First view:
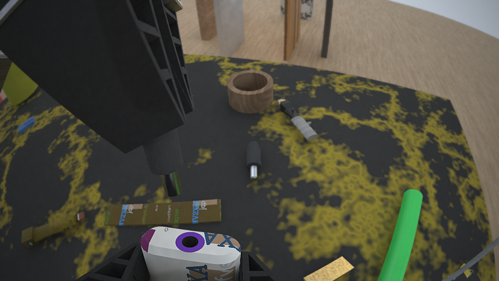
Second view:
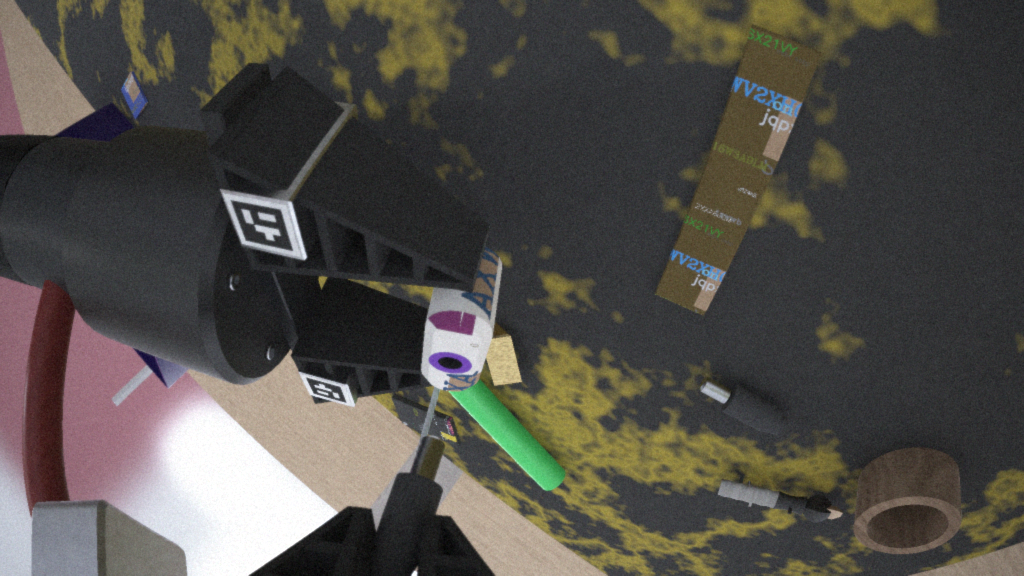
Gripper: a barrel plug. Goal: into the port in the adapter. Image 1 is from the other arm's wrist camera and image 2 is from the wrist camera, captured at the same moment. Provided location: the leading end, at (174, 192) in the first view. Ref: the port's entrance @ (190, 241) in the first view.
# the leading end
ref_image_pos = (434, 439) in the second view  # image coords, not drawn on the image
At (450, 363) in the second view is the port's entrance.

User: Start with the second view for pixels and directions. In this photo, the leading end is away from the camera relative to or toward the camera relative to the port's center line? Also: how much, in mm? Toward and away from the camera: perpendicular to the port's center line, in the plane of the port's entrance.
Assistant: Toward, 4 mm
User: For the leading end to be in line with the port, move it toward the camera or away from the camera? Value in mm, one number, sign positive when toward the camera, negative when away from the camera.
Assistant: -4
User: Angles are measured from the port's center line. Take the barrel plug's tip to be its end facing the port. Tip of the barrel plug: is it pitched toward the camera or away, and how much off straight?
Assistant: Away, 6°
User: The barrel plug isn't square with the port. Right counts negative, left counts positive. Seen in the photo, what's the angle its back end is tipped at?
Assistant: 8°
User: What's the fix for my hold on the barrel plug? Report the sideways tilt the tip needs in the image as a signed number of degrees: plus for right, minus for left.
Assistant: -8°
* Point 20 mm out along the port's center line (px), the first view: (186, 197)
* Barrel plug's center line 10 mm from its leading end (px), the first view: (166, 167)
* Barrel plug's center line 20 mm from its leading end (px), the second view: (406, 522)
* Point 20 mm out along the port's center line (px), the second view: (437, 438)
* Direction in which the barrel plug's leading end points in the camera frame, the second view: [0.21, -0.70, 0.68]
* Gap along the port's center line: 22 mm
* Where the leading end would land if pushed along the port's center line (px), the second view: (449, 355)
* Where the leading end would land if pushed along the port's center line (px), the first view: (179, 241)
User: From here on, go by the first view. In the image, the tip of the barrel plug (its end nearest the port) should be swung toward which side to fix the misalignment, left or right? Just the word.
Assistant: left
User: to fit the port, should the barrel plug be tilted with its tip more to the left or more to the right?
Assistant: left
